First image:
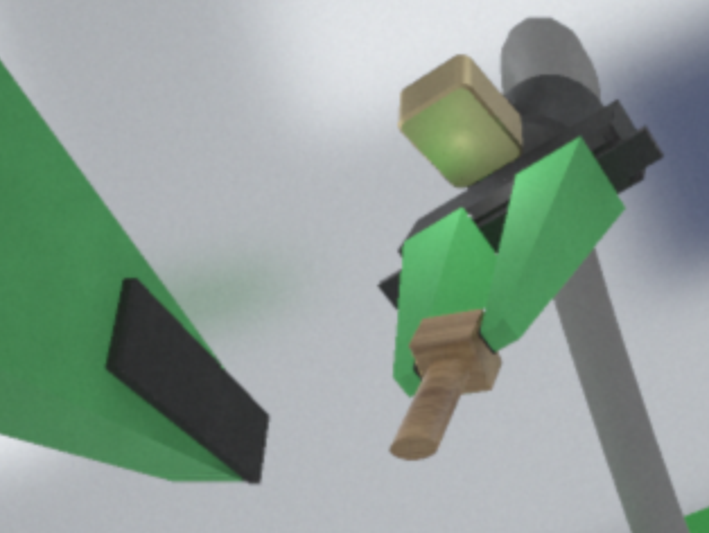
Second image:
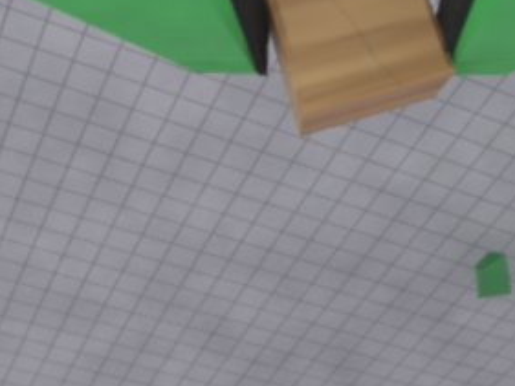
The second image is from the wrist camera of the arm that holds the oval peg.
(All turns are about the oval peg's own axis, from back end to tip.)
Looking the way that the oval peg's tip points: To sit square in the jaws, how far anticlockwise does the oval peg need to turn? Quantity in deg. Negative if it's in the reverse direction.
-18
